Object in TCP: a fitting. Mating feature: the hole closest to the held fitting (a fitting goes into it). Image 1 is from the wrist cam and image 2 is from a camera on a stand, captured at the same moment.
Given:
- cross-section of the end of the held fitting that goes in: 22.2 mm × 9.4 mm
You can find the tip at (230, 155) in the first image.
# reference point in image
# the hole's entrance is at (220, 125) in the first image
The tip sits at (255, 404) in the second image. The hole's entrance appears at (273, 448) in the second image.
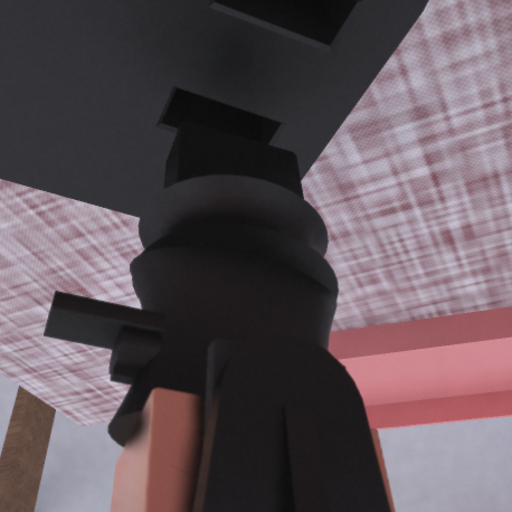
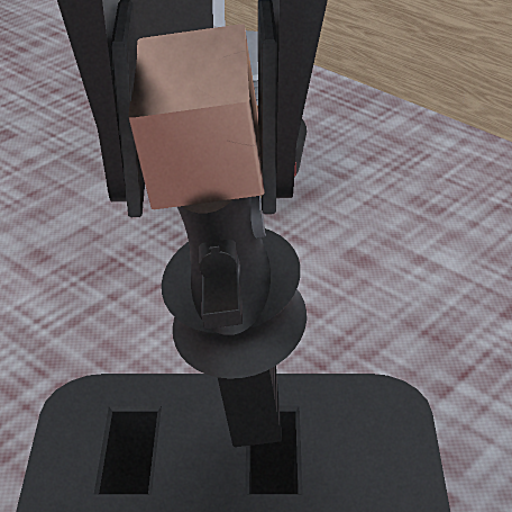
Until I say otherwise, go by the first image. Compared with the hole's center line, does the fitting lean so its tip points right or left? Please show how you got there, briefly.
Tip at (230, 155)
30 mm back along its center line: (235, 273)
If it were straight, that would be at (226, 289)
The difference has a component of 7.9 px right
At about 6.6 px/mm, that's 7.9 / 6.6 = 1.2 mm
Its tail end leans asin(1.2 / 30) = 2° that way, so its tip points left
Answer: Left
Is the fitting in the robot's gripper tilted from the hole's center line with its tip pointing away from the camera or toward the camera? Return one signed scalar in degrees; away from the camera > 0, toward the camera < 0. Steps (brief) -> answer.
If it were straight, the fitting would be seen about 43° from end-on
It's seen about 36° from end-on
Its tail end leans 43 - 36 = 7° toward the camera, so its tip points away from the camera
Answer: 7
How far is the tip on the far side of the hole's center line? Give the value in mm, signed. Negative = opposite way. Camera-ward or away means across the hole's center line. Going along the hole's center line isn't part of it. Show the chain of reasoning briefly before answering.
The first image: tip at (230, 155), hole at (220, 125)
The second image: tip at (255, 404), hole at (273, 448)
Let g be the gap along the axis, d the offset away from the first image's camera, and s the offset to the right in the first image
s ≈ 2.1 mm
In the first image it looks 5.3 mm out along the axis: 0.65 g + 0.76 d - 0.01 s = 5.3
In the second image it looks -3.6 mm across the axis (right is positive): 0.93 d - 0.37 s = -3.6
Solving: g = 11.7 mm, d = -3.0 mm
Answer: -3.0
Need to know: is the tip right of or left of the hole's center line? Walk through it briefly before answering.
Tip at (230, 155), hole at (220, 125)
Gap along the axis ≈ 11.7 mm
Pushed straight in, it lands at (232, 114)
Its miss has a component of 10.7 px right
Scale that way ≈ 4.99 px/mm
Offset = 10.7 / 4.99 = 2.1 mm
Answer: Right
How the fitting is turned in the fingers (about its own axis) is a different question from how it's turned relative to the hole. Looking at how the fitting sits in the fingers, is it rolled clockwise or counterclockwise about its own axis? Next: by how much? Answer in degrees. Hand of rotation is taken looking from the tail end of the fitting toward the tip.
0°
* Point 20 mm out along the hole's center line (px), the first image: (217, 198)
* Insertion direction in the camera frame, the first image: [0.03, -0.73, 0.68]
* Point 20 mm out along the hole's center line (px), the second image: (274, 377)
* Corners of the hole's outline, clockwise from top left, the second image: (250, 408), (295, 408), (298, 491), (249, 491)
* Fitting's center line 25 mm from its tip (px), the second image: (237, 309)
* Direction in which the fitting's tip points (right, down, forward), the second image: [0.13, 0.77, 0.62]
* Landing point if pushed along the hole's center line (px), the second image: (256, 444)
